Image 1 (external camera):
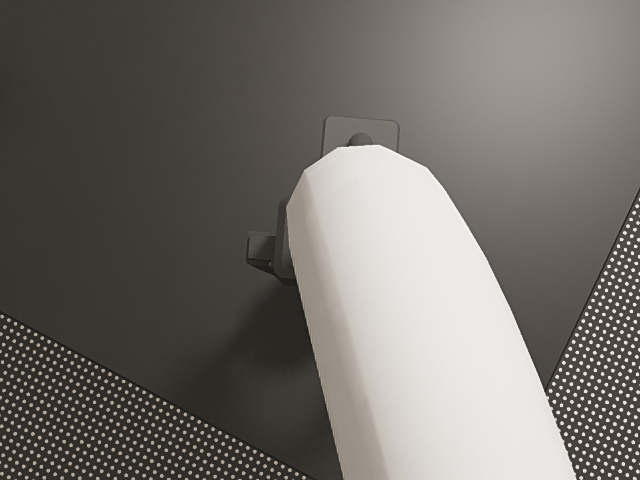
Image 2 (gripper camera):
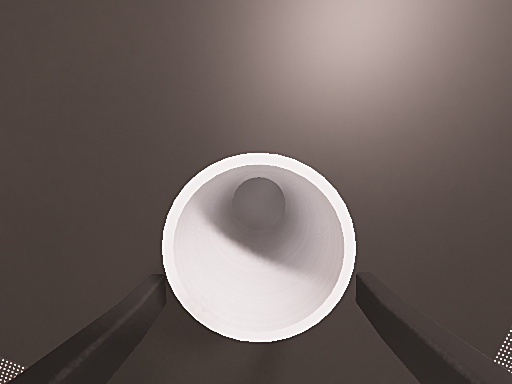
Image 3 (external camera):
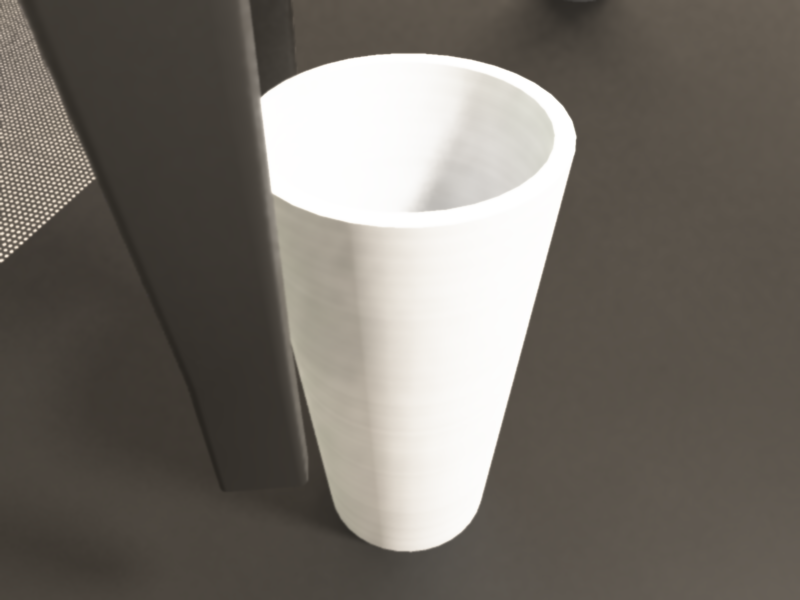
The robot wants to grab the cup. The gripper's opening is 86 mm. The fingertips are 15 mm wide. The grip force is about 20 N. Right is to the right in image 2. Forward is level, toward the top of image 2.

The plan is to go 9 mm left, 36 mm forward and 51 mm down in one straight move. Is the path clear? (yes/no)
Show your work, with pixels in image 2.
Path of the gripper's tip: [260, 288] to [245, 196]
Height above the table: 77 mm to 26 mm
Nothing is in the way.
Answer: yes
